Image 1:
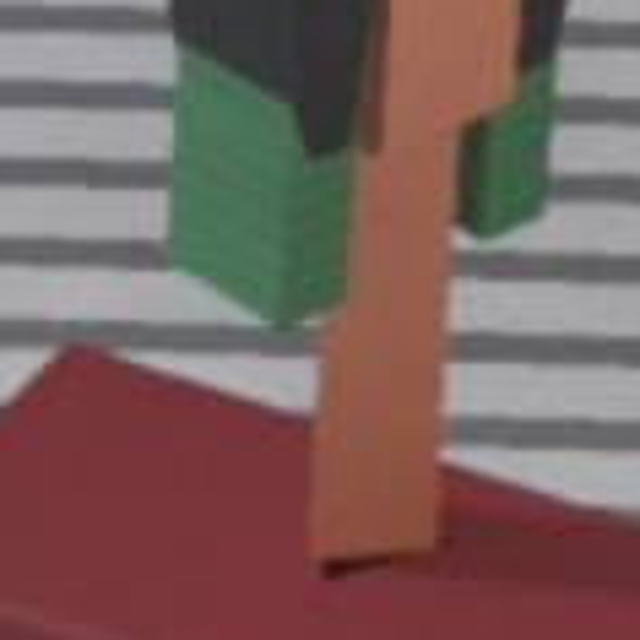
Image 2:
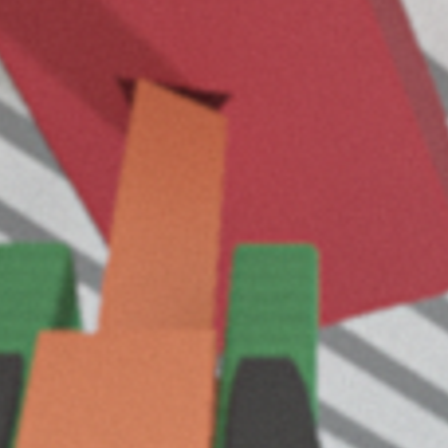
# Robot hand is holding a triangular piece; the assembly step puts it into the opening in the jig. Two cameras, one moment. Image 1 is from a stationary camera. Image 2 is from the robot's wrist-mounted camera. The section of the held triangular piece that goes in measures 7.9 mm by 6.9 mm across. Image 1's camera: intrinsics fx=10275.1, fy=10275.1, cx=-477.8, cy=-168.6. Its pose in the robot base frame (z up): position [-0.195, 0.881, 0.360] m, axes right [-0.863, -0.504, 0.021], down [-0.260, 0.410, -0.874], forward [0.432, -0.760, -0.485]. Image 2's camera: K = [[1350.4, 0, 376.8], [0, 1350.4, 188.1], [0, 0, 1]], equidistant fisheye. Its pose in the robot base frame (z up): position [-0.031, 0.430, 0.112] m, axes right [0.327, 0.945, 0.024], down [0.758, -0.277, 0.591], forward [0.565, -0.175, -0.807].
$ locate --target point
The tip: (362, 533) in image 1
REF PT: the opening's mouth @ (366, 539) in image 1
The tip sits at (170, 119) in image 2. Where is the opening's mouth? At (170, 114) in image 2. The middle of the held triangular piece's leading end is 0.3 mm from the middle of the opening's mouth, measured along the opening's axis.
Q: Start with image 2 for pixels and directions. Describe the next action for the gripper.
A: Turn the triangular piece 20° counterclockwise, as seen from its rear end. Then slide it straight in.
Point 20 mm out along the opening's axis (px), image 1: (386, 258)
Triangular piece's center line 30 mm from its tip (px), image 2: (137, 377)
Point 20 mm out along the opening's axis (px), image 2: (141, 272)
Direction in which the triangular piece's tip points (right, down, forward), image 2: [-0.05, -0.59, 0.81]
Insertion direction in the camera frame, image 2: [-0.02, -0.59, 0.81]
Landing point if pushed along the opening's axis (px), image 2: (171, 117)
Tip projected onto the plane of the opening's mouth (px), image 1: (362, 537)
